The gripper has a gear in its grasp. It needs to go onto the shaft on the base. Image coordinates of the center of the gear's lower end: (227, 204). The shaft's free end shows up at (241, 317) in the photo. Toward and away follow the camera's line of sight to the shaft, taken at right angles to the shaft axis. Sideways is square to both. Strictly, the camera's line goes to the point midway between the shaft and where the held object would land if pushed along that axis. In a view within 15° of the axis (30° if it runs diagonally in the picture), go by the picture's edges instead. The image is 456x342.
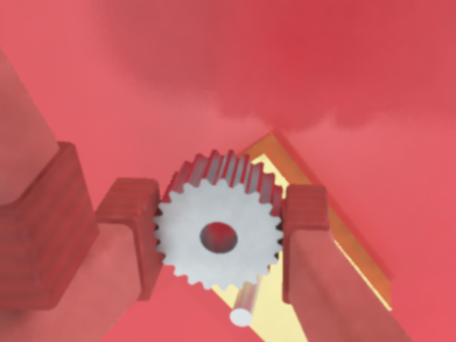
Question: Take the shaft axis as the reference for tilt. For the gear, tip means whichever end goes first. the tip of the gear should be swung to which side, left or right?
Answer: right

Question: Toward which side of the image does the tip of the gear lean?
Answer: Left

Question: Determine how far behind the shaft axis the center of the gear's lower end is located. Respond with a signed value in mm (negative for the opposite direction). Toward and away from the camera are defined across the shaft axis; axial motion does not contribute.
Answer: -30.3

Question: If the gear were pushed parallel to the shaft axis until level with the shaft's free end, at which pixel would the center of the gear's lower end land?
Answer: (230, 196)

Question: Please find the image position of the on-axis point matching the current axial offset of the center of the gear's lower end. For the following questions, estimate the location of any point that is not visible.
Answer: (238, 327)

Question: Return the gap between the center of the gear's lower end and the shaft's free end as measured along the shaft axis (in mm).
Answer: 3.6 mm

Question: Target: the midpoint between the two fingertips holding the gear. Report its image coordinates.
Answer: (224, 221)

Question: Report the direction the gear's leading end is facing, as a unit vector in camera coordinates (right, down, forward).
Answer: [-0.06, -0.53, 0.84]

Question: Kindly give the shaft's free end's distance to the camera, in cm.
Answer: 14.0 cm
